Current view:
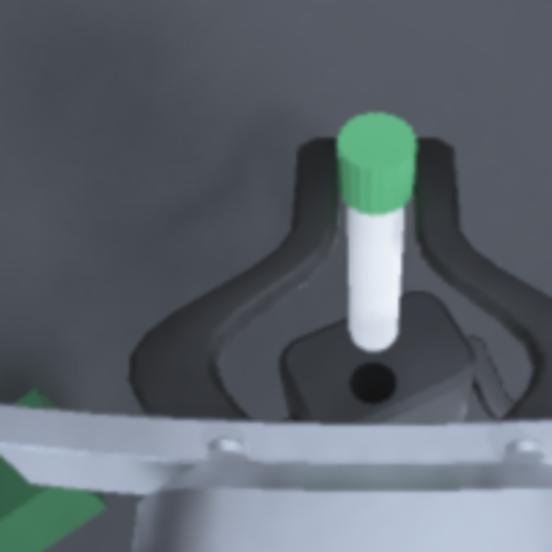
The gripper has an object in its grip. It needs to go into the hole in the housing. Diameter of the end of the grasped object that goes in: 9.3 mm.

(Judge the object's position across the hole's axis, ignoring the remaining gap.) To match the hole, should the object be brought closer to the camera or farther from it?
Closer
